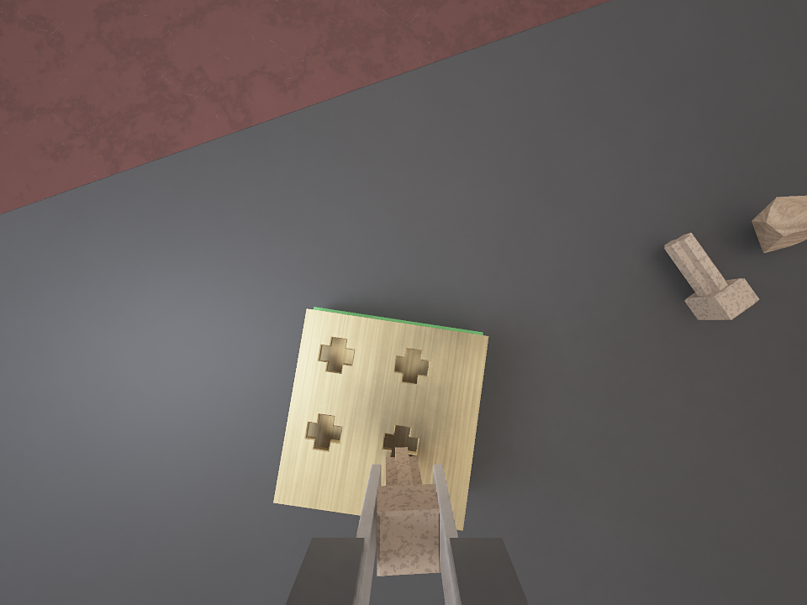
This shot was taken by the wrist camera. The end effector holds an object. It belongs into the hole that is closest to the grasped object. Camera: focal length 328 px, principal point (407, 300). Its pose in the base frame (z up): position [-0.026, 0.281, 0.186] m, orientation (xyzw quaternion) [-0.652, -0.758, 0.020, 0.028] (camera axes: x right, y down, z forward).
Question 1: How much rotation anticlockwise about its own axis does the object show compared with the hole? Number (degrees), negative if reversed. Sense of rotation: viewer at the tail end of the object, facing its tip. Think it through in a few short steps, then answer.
Across its tip, its midline runs from (385, 463) to (416, 462)
Matched to the hole, that would run from (385, 460) to (416, 464)
So it's rolled about 9° anticlockwise
So: 9

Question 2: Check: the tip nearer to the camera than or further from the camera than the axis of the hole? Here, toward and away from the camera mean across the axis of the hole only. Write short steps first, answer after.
Tip at (401, 462), hole at (400, 444)
Gap along the axis ≈ 3.0 mm
Pushed straight in, it lands at (401, 459)
Its miss has a component of 15.8 px further from the camera
Scale that way ≈ 2.14 px/mm
Offset = 15.8 / 2.14 = 7.4 mm
So: further

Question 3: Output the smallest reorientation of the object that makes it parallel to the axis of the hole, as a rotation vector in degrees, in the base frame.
[4, -4, 0]

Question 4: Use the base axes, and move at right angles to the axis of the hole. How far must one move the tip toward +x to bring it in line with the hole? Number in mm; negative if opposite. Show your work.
Move to the right ≈ -0.5 mm, along [-0.14, 0.99, 0.00]
Move further from the camera ≈ -7.4 mm, along [0.99, 0.14, 0.00]
x: -0.5 × -0.14 + -7.4 × 0.99 = -7.3 mm
So: -7.3

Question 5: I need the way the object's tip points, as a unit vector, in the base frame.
[-0.07, -0.06, -1.00]

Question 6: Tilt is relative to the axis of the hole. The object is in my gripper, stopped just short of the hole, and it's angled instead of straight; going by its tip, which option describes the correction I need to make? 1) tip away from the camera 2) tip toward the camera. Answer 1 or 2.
1

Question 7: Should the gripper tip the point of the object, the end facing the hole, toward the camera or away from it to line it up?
Away from it

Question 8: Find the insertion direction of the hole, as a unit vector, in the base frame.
[0.00, 0.00, -1.00]

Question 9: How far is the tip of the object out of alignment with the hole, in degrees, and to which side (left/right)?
3 degrees, left

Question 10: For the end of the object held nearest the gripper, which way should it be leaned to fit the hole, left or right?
left

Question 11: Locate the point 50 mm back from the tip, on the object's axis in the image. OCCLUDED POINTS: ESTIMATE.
(409, 542)

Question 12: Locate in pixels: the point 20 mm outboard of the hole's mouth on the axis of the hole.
(400, 461)

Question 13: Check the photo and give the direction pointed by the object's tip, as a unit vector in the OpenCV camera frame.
[-0.07, -0.01, 1.00]

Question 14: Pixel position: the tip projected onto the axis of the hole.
(400, 446)

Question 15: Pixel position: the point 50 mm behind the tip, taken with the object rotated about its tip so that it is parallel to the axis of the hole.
(401, 529)

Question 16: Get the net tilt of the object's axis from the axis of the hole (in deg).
5°
